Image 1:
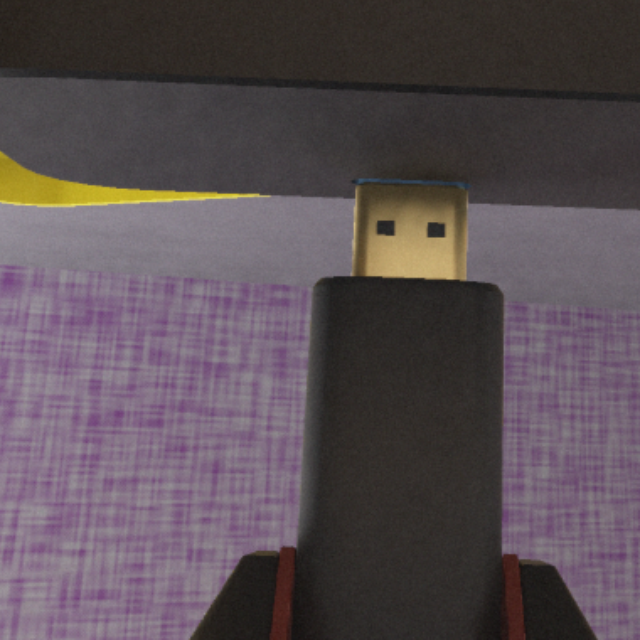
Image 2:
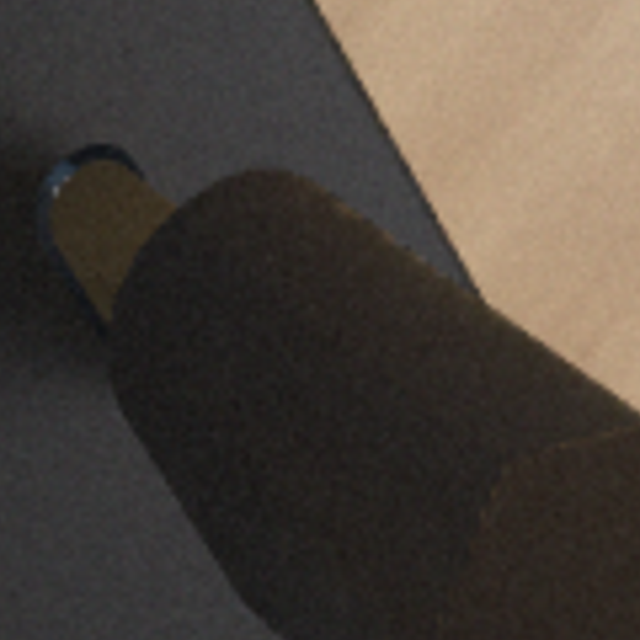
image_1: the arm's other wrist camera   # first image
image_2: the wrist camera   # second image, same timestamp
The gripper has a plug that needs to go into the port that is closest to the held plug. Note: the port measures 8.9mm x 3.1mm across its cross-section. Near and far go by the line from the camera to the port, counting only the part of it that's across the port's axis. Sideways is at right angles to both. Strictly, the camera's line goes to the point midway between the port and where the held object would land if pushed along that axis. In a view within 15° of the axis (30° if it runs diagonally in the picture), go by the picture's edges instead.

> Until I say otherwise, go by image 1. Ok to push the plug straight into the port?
Yes. It's lined up and straight, so guide it straight in.
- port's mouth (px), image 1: (411, 184)
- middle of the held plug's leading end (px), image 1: (412, 186)
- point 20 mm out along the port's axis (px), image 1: (401, 475)
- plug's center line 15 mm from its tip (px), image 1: (404, 400)
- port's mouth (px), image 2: (134, 277)
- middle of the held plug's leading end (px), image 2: (134, 279)
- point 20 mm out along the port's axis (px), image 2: (580, 633)
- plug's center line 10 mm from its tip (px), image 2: (340, 443)
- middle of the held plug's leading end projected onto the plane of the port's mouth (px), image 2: (131, 276)
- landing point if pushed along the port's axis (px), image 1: (412, 183)
